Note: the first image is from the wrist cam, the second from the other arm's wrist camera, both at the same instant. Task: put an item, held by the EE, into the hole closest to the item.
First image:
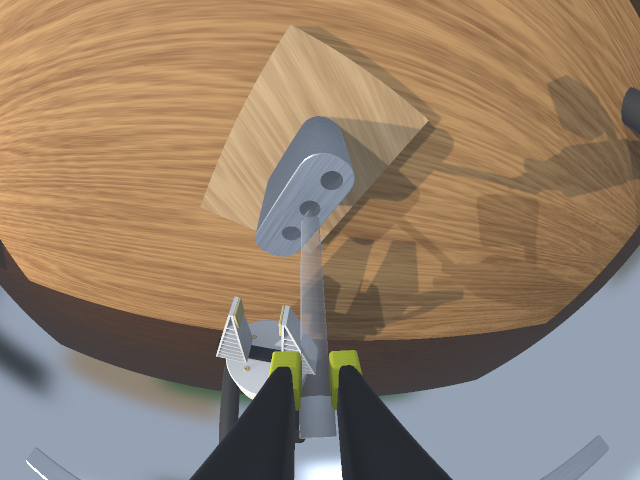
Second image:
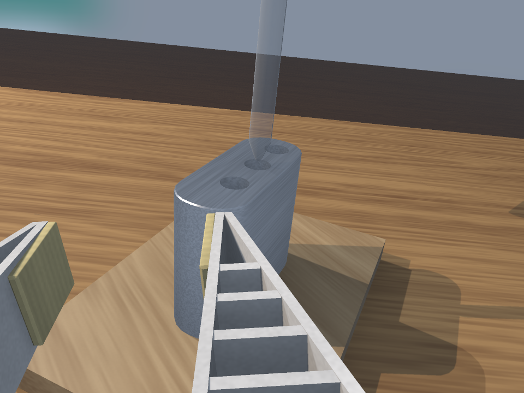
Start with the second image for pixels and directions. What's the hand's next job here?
It's lined up and straight, so slide it straight in.
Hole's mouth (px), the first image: (309, 209)
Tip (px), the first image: (310, 211)
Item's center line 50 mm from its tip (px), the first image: (312, 300)
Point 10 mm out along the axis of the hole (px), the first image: (310, 222)
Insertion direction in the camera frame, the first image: [-0.04, -0.70, 0.71]
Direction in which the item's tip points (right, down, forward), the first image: [-0.04, -0.70, 0.71]
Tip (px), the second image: (258, 159)
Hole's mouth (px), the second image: (257, 164)
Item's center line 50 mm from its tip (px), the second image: (272, 19)
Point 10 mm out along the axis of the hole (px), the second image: (259, 139)
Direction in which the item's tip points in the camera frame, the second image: [-0.10, 0.88, 0.46]
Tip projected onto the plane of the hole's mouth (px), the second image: (257, 164)
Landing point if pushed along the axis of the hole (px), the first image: (309, 209)
